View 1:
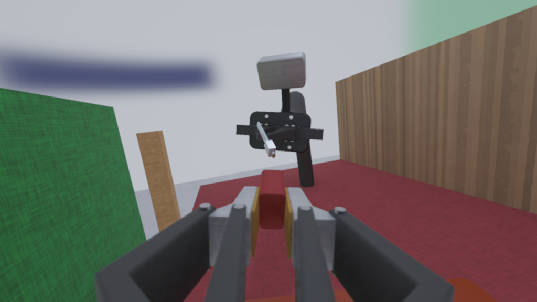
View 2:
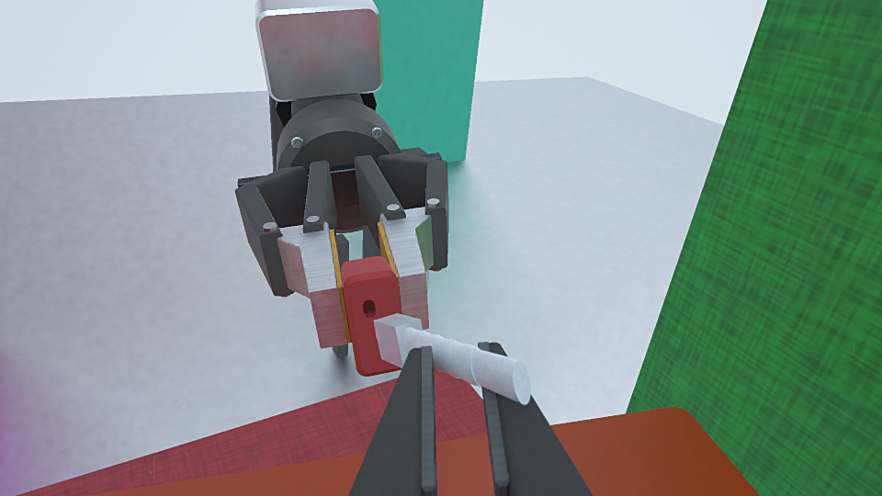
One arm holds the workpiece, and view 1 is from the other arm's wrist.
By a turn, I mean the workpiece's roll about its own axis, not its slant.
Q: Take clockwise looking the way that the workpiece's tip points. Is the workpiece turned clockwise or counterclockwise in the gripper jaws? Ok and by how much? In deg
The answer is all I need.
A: 8 deg counterclockwise
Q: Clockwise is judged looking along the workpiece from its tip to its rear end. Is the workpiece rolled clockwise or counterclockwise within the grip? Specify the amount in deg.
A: 8 deg clockwise
